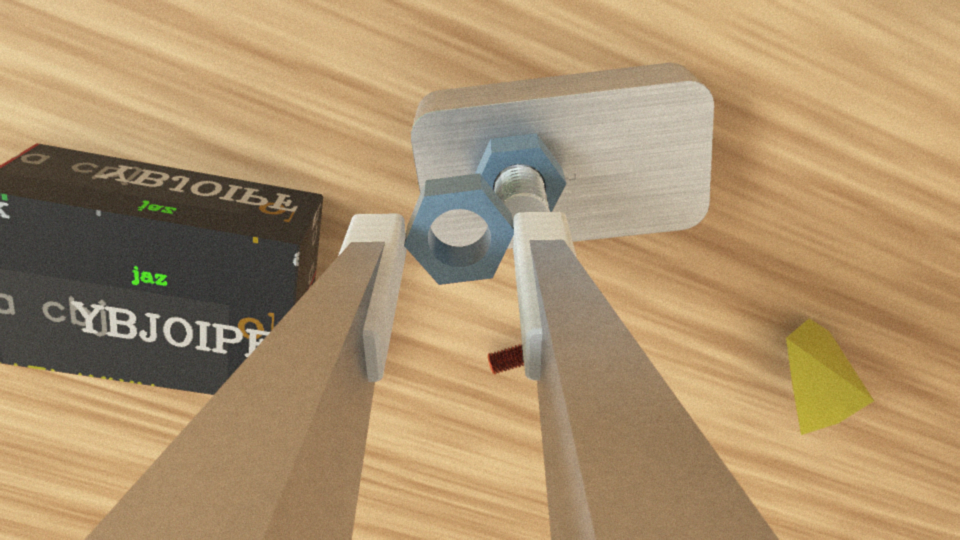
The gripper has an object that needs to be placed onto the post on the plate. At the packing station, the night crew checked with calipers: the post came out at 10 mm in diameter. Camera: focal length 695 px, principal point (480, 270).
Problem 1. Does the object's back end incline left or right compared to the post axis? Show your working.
Leading end at (459, 219)
10 mm back along its center line: (459, 242)
If it were straight, that would be at (457, 245)
The difference has a component of 2.1 px right
At about 6.15 px/mm, that's 2.1 / 6.15 = 0.3 mm
Its back end leans asin(0.3 / 10) = 2° that way, so its leading end points left
Final answer: Right
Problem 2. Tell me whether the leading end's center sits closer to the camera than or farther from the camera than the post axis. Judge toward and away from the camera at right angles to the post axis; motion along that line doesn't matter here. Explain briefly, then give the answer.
Leading end at (459, 219), post at (523, 219)
Gap along the axis ≈ 1.9 mm
Pushed straight on, it lands at (459, 214)
Its miss has a component of 7.1 px closer to the camera
Scale that way ≈ 5.09 px/mm
Offset = 7.1 / 5.09 = 1.4 mm
Final answer: Closer
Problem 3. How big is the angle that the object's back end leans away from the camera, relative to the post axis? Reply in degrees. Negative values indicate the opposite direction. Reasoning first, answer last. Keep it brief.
Leading end at (459, 219)
10 mm back along its center line: (459, 242)
If it were straight, that would be at (457, 245)
The difference has a component of 3.3 px closer to the camera
At about 5.46 px/mm, that's 3.3 / 5.46 = 0.6 mm
Its back end leans asin(0.6 / 10) = 3° that way, so its leading end points farther from the camera
Final answer: -3
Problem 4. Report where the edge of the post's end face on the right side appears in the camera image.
(550, 218)
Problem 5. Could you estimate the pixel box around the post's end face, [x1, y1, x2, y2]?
[496, 194, 550, 243]
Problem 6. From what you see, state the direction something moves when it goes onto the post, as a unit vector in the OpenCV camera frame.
[0.00, -0.49, 0.87]
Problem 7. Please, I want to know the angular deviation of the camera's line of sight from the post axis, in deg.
26
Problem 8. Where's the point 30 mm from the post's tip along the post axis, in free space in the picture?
(535, 311)
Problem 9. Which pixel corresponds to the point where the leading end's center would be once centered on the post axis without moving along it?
(524, 223)
